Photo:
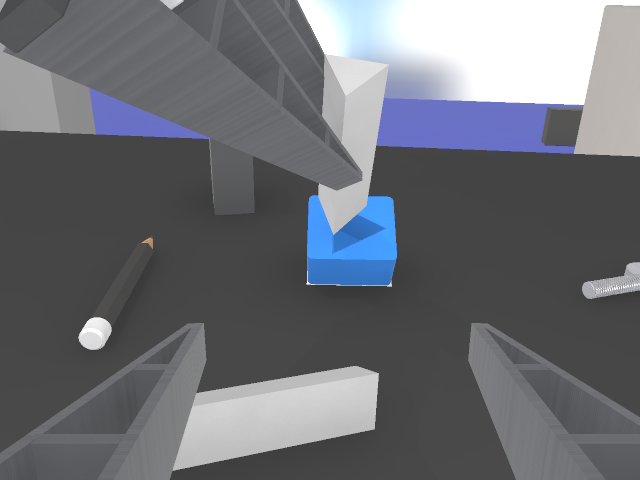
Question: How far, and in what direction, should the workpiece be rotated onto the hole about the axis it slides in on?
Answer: 18 degrees clockwise
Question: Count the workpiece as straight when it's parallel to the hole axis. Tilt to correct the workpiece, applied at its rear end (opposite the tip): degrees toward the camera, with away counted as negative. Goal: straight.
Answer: 2°
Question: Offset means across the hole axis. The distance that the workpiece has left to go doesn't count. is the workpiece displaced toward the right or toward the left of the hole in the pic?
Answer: toward the left
